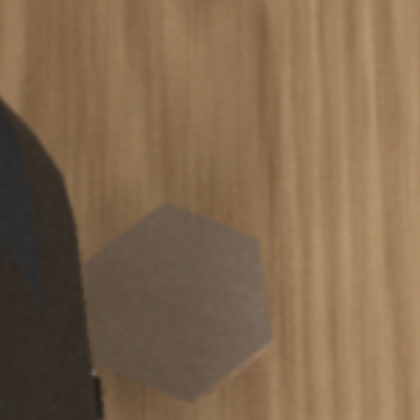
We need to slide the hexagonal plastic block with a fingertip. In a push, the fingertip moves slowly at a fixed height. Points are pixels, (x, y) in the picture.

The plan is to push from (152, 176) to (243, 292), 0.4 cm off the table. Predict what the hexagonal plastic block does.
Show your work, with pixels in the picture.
In the picture, it goes mostly down.
The center of mass is at (187, 309). Projected to the push's height, it's at (193, 314).
The push's line passes right of the center of mass.
Pushing down, right of the center of mass, turns it clockwise.
Answer: It slides, and turns clockwise by about 50° (seen from above).
